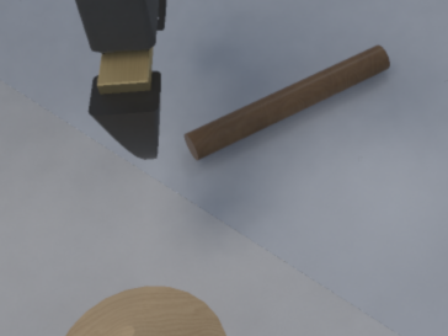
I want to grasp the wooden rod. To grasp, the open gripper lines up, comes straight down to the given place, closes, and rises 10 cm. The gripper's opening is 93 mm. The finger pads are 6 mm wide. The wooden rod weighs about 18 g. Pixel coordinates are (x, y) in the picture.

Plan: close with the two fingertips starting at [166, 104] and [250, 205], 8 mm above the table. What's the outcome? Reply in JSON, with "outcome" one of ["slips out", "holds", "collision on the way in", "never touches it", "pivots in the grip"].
{"outcome": "holds"}
